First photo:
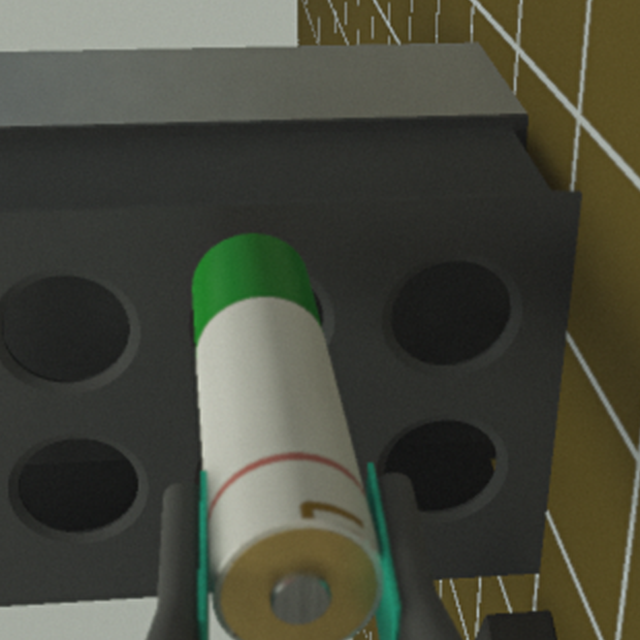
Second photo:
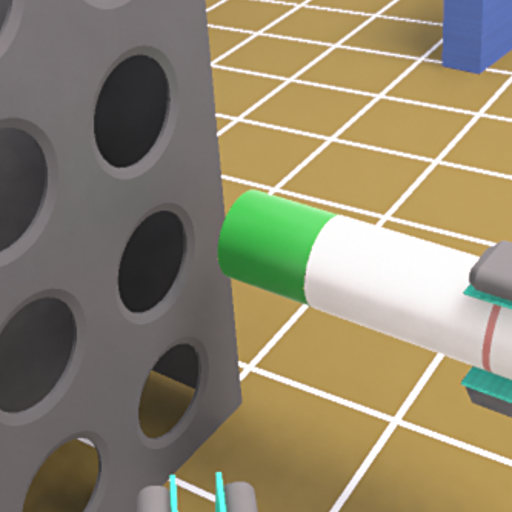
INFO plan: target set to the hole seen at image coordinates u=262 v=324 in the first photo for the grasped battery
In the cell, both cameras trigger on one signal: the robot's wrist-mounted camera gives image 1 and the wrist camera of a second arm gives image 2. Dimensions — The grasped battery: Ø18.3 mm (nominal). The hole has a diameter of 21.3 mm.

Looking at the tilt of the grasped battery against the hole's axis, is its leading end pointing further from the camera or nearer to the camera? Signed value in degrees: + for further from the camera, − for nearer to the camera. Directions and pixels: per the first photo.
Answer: 2

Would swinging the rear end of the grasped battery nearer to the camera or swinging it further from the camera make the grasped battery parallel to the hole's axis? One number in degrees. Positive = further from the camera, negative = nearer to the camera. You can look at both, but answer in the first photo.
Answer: 2

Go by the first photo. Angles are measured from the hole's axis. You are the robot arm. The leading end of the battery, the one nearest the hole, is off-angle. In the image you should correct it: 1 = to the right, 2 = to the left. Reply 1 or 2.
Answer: 1

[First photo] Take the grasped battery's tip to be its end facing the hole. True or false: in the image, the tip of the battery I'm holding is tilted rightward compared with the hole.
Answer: False

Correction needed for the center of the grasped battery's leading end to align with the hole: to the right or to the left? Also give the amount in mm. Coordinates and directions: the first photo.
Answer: right, 1.3 mm

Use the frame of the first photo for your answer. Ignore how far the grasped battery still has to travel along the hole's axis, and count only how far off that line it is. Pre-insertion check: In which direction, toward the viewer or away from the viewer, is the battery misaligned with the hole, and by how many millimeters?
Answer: Toward the viewer, 14.6 mm
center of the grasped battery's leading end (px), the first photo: (250, 284)
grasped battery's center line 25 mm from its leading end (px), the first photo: (265, 375)
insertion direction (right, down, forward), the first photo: [-0.09, -0.37, 0.92]
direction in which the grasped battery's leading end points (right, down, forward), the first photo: [-0.13, -0.34, 0.93]
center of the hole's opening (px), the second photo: (156, 263)
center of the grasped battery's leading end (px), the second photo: (241, 233)
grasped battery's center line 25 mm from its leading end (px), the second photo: (353, 270)
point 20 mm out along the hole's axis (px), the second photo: (239, 293)
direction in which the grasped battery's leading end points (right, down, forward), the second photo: [-0.82, -0.24, 0.51]
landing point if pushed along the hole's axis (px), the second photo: (199, 219)
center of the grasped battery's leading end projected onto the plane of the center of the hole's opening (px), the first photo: (247, 251)

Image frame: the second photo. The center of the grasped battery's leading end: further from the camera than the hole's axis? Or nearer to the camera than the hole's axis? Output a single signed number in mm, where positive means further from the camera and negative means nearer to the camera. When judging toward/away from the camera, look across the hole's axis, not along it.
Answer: 9.5
